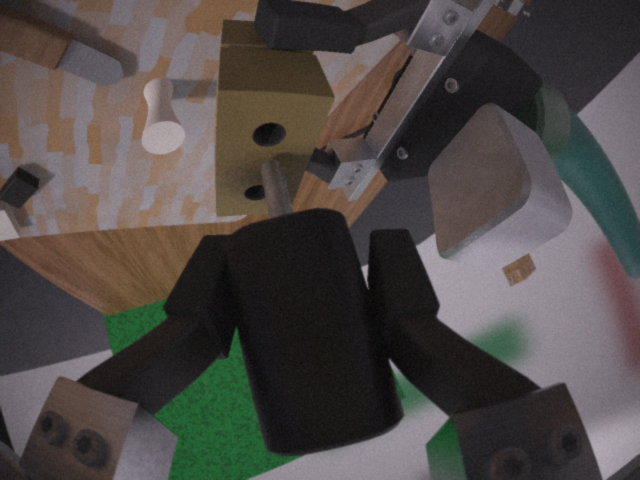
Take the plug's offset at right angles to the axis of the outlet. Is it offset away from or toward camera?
Away
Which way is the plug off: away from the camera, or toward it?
away
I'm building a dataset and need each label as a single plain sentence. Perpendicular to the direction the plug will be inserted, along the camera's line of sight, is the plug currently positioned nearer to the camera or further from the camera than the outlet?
It is positioned further from the camera.
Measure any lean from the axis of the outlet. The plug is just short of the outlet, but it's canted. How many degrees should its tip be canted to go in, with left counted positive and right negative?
-2°
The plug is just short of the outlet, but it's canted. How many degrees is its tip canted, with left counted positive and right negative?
+2°
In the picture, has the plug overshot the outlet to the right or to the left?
It has overshot to the right.
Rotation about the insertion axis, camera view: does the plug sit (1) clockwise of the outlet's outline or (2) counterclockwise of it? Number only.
2
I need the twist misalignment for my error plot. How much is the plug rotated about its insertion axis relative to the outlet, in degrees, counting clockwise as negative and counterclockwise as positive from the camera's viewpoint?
19°
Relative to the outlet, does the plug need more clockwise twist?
Yes.
